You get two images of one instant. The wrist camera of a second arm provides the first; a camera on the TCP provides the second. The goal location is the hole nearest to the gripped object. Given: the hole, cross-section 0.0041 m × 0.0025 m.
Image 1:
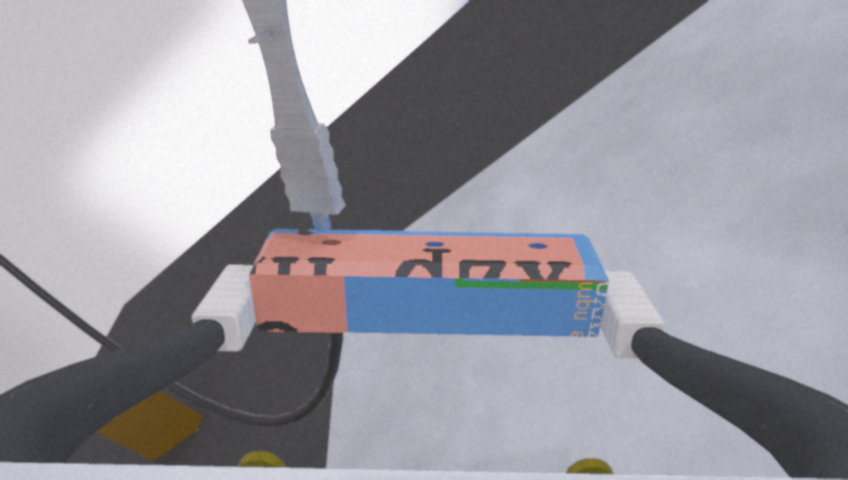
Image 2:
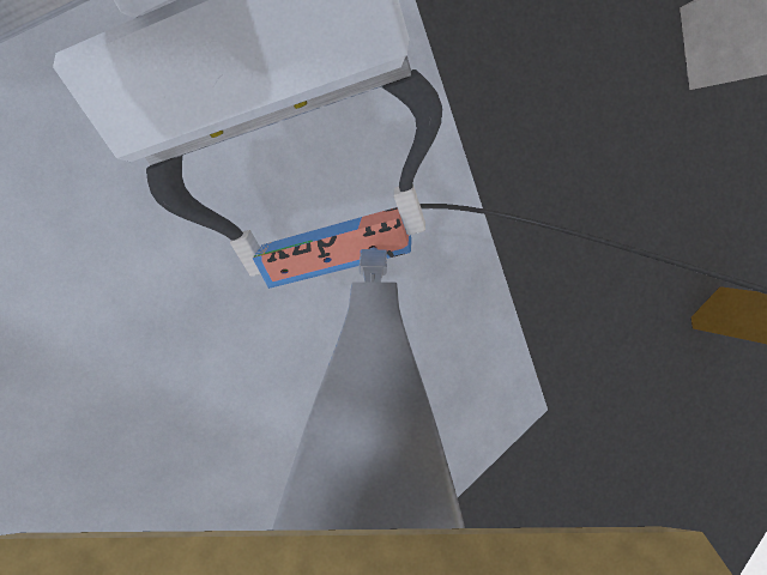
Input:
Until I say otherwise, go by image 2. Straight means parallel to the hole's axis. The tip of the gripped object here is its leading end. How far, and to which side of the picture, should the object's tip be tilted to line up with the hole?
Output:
4.3° to the right
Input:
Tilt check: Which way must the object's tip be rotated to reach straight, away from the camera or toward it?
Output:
The tip must be rotated 7.4° toward the camera.
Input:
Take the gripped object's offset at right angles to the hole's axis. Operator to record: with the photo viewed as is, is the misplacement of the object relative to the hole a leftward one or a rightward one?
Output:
Rightward
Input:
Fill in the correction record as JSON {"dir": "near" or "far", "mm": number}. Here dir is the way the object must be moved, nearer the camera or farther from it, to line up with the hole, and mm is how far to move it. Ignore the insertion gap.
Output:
{"dir": "far", "mm": 1.5}
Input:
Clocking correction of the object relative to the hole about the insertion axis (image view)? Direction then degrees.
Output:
CCW 19.2 deg
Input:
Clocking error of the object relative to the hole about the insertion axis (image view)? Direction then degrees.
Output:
CW 19.2 deg
